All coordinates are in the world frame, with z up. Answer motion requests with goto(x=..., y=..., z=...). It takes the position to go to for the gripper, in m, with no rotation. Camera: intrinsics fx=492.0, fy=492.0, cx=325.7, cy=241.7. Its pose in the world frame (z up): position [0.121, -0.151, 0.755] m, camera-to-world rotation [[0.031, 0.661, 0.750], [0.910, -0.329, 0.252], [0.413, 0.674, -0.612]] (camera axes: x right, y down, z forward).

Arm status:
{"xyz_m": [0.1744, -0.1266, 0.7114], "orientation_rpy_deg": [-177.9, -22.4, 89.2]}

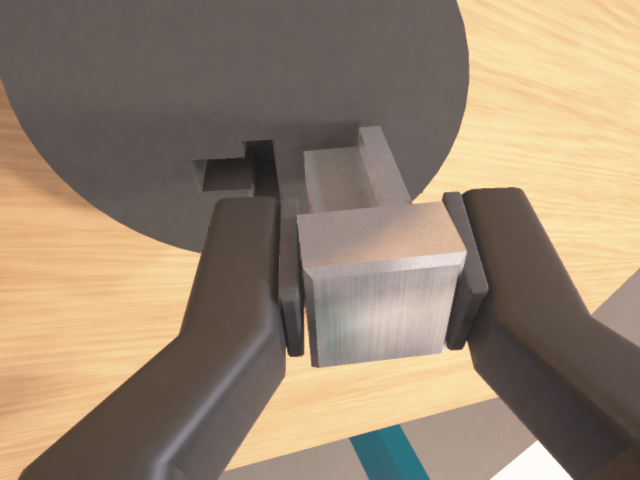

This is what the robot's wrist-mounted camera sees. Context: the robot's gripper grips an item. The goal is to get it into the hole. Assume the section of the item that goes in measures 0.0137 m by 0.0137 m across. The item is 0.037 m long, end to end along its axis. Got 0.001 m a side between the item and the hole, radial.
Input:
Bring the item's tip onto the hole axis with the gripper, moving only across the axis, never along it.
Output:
goto(x=0.1792, y=-0.1454, z=0.7038)
